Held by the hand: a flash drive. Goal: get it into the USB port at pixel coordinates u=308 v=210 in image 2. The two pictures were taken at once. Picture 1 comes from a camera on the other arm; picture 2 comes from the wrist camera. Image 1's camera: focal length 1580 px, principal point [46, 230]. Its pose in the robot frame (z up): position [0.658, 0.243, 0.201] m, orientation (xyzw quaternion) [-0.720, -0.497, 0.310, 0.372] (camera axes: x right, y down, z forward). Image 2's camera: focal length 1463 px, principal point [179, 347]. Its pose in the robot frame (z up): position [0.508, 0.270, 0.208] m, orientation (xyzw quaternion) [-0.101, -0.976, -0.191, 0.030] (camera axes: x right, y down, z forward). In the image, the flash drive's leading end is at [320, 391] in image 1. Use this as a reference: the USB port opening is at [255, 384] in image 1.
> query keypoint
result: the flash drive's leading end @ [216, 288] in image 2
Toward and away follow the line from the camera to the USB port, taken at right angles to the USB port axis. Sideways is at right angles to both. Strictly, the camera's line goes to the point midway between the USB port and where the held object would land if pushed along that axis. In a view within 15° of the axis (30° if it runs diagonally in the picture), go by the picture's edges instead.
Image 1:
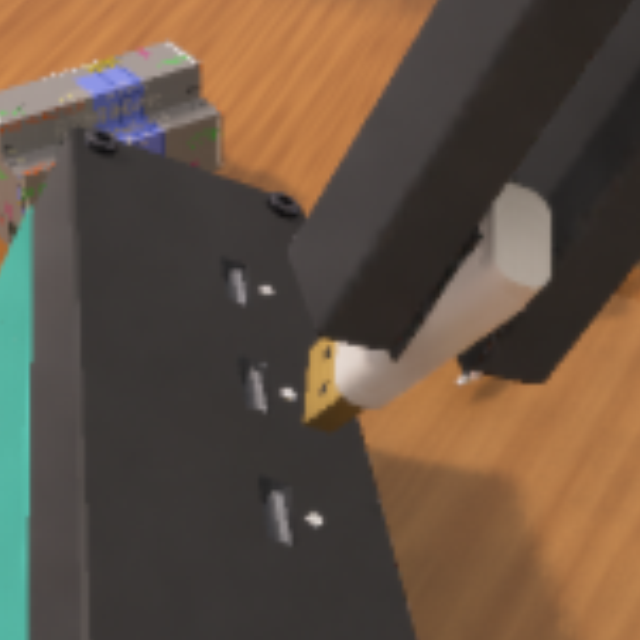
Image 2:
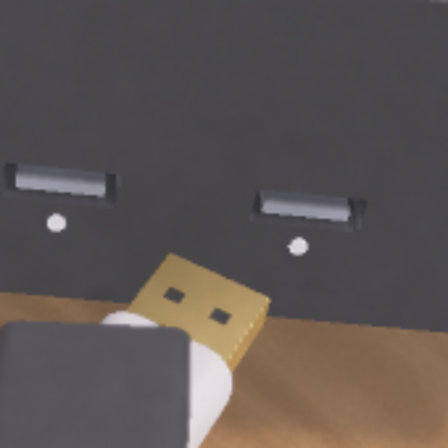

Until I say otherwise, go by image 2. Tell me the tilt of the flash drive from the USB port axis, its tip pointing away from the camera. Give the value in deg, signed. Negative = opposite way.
+8
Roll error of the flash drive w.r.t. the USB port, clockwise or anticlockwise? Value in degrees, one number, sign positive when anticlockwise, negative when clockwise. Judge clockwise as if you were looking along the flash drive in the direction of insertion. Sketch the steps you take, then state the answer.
Across its tip, its midline runs from [166, 266] to [267, 311]
Matched to the USB port, that would run from [166, 265] to [267, 312]
So it's rolled about 0°
So: 0
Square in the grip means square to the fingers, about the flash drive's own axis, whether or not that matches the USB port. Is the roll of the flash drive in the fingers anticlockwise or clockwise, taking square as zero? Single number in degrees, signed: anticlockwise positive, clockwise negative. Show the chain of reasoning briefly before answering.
Across its tip, its midline runs from [166, 266] to [267, 311]
Square in the fingers, that would run from [166, 271] to [268, 306]
So it's rolled about 8° clockwise
So: -8
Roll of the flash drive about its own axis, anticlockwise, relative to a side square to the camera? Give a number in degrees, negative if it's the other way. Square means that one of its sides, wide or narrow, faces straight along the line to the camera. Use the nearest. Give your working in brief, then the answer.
Across its tip, its midline runs from [166, 266] to [267, 311]
Square to the camera, that would run from [170, 256] to [262, 321]
So it's rolled about 15° anticlockwise
So: +15
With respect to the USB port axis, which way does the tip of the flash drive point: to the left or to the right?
Right
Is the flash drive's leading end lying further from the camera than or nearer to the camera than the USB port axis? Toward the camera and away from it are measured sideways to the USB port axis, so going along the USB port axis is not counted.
Further
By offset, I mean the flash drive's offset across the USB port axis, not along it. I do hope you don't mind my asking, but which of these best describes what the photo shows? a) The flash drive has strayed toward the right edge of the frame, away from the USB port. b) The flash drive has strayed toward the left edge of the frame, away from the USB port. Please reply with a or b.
b
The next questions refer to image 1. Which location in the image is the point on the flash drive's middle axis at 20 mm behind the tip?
[393, 334]
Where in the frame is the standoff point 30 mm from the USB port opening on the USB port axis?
[349, 222]
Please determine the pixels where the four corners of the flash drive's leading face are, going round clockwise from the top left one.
[309, 348], [337, 357], [331, 434], [302, 425]
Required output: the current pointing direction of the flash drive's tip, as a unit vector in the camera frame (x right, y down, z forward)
[-0.33, 0.45, 0.83]
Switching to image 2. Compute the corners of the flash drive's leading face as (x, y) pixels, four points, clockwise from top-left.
[169, 250], [271, 297], [263, 326], [163, 280]
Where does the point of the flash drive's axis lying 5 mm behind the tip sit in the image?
[196, 316]
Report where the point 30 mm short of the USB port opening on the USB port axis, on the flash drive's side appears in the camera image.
[336, 421]
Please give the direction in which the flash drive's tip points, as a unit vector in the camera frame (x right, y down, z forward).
[0.43, -0.61, 0.66]
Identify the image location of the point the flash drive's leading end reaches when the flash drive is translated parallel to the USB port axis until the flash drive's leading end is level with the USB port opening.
[212, 233]
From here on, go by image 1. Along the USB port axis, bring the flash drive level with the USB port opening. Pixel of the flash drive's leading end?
[293, 436]
